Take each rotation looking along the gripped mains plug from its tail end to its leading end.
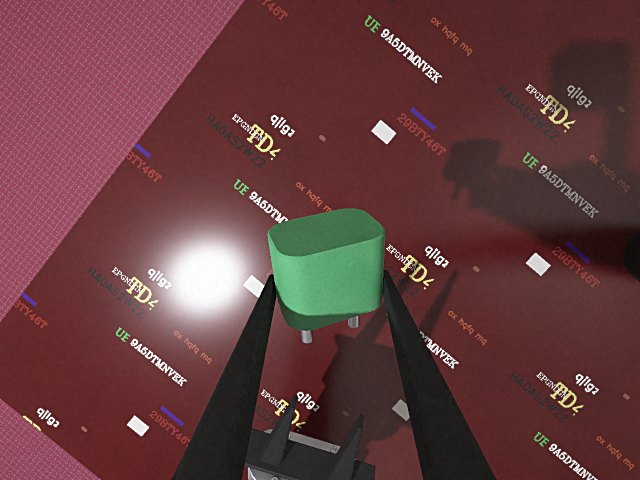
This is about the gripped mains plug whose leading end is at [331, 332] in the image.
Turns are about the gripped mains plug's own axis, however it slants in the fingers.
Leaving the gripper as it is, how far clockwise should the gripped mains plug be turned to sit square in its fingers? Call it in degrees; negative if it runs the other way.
21
